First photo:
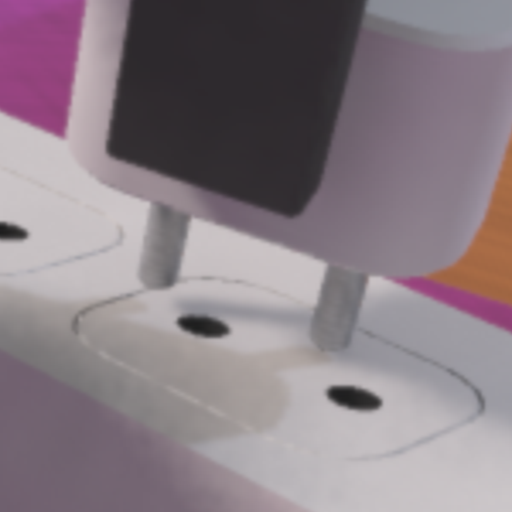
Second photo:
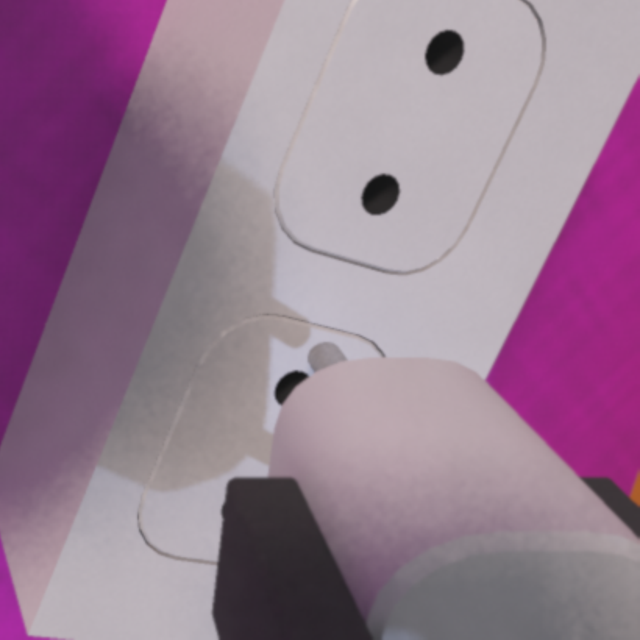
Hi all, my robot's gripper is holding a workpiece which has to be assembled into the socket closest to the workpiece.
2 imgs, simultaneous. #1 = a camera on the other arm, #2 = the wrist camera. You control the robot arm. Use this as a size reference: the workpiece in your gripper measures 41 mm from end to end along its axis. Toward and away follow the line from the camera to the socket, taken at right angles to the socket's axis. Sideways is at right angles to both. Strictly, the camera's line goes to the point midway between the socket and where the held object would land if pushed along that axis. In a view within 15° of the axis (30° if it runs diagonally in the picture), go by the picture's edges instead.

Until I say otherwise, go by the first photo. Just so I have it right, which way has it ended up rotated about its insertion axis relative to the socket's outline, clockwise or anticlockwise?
Anticlockwise
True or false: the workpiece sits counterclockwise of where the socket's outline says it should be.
True.
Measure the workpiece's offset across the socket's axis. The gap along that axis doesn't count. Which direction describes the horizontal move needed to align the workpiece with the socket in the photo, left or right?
Right
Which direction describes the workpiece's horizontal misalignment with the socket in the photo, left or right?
Left
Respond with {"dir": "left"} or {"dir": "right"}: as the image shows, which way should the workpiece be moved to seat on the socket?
{"dir": "right"}
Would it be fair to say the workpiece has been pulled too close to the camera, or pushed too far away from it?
pushed
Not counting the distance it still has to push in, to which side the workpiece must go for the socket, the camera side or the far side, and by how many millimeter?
To the camera side, 6.5 mm.
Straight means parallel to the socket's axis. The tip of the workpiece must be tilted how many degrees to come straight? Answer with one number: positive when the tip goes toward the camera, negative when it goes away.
+13°
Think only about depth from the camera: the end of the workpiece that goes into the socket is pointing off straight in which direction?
Away from the camera
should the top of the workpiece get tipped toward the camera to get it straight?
no
